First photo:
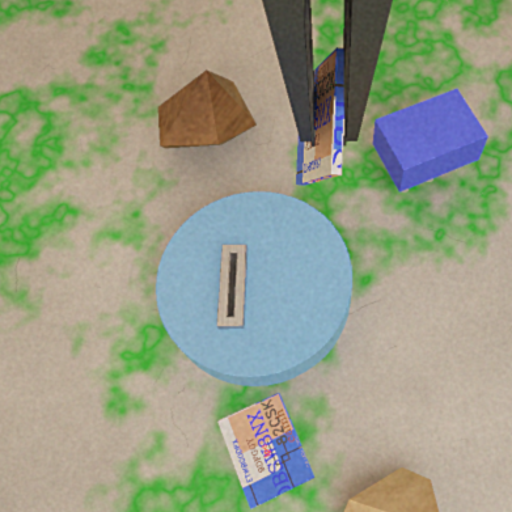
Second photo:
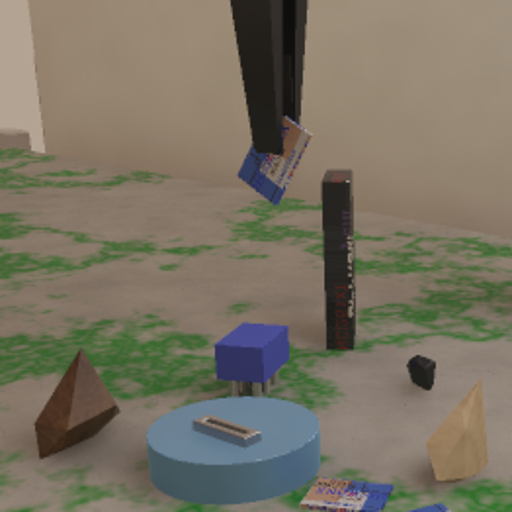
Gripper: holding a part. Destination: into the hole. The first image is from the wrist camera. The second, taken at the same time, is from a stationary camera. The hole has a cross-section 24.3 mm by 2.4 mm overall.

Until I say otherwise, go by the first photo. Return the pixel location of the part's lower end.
(302, 134)

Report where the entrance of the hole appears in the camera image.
(231, 283)

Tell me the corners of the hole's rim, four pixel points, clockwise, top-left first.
(230, 252), (237, 252), (233, 316), (226, 316)

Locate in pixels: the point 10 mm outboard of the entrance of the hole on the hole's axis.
(227, 274)

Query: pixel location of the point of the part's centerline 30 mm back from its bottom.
(336, 112)

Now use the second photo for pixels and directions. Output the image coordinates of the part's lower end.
(257, 190)

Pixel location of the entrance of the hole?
(226, 425)

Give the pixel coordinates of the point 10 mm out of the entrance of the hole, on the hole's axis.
(224, 403)

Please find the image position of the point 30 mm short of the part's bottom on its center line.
(288, 124)

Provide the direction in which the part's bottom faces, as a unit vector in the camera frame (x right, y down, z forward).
[-0.47, 0.82, 0.32]

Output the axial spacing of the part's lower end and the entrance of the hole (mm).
92.7 mm

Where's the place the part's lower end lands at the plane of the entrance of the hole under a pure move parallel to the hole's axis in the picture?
(268, 402)

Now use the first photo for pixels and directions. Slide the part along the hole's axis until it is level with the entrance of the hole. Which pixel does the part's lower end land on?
(313, 271)

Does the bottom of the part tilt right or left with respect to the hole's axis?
left

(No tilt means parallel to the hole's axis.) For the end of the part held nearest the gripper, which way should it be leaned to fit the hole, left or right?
left

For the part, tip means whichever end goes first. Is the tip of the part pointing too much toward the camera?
No

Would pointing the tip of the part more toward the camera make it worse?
No
